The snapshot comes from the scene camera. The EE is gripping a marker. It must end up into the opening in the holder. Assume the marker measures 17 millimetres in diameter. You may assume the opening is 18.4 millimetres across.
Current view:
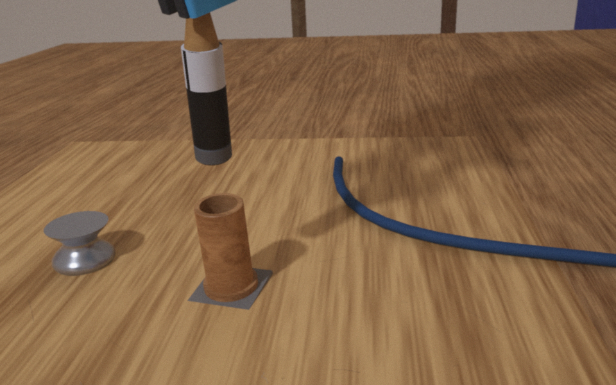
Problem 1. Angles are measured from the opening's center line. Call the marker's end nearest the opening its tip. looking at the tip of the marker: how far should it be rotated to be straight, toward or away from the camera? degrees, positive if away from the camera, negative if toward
-6°
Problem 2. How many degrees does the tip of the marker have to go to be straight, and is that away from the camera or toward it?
6°, toward the camera
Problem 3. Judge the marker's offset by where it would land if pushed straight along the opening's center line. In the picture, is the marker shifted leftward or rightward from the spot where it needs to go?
It's shifted rightward.
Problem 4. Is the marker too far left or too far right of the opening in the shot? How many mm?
Right, 1.2 mm
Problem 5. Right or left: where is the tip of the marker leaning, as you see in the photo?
left
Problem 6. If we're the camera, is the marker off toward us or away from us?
away from us
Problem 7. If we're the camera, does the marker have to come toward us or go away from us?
toward us
